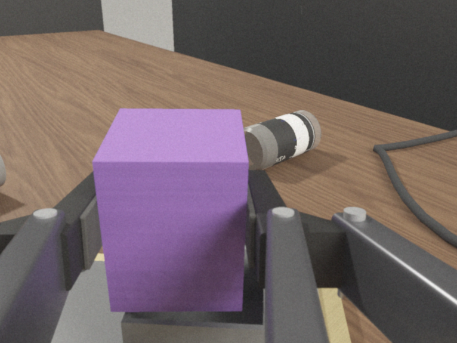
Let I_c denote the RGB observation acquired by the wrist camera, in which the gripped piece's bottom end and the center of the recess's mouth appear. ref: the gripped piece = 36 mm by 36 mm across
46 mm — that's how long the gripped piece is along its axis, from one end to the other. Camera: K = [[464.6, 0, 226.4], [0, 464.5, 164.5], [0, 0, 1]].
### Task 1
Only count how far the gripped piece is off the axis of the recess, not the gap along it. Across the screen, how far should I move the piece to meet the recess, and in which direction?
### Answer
7.2 mm to the right

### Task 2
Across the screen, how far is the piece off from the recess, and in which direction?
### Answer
7.2 mm to the left

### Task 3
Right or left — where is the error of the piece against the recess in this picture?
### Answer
Left

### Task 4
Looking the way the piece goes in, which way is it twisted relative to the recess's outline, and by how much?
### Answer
Counterclockwise, 6°

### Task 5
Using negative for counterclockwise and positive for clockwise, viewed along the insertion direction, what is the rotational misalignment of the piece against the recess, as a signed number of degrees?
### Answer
-6°

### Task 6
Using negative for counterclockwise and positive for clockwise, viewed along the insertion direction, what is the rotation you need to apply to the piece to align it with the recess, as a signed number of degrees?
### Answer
+6°

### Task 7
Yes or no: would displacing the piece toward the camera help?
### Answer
Yes

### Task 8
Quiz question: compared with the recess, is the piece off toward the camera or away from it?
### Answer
Away from it

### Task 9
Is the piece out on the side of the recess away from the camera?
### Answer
Yes

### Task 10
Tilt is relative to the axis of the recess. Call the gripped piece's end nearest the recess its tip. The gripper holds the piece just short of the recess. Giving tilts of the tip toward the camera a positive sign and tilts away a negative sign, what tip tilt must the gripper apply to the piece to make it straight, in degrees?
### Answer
+4°

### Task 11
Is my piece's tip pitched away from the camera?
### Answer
Yes.

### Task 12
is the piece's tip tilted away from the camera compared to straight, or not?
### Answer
yes
